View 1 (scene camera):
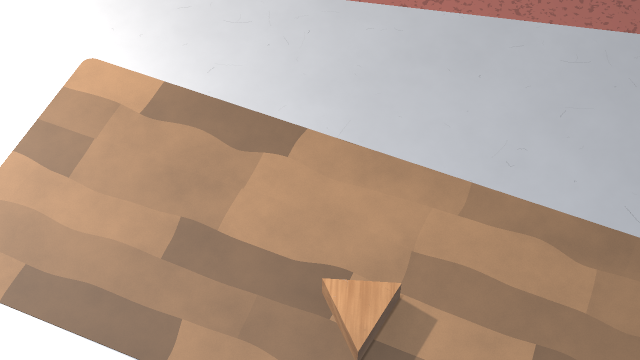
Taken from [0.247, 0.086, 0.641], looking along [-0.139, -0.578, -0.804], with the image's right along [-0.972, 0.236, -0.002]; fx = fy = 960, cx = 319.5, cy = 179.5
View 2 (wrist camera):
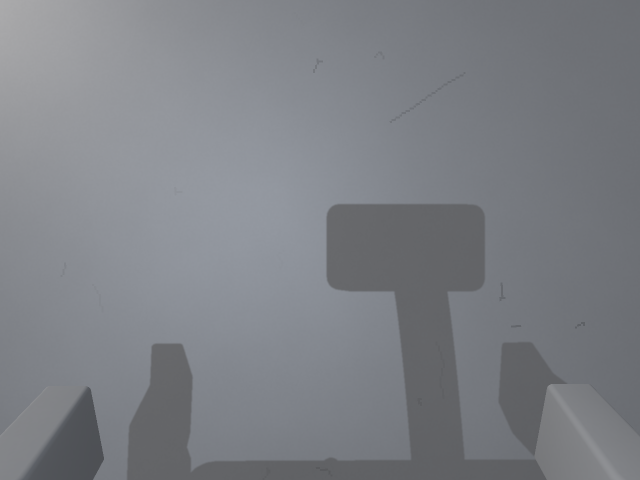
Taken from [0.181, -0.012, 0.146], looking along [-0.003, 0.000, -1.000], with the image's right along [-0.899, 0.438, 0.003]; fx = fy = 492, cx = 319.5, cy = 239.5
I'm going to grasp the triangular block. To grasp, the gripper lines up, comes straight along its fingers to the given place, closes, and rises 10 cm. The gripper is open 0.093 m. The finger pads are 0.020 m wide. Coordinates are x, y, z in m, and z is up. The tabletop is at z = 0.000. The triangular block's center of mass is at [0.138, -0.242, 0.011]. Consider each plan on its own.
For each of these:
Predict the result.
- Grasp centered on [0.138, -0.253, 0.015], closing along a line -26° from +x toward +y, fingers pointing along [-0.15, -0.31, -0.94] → It's held firmly, and lifts cleanly.
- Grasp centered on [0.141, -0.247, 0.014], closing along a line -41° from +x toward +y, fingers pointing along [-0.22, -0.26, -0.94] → It's held firmly, and lifts cleanly.
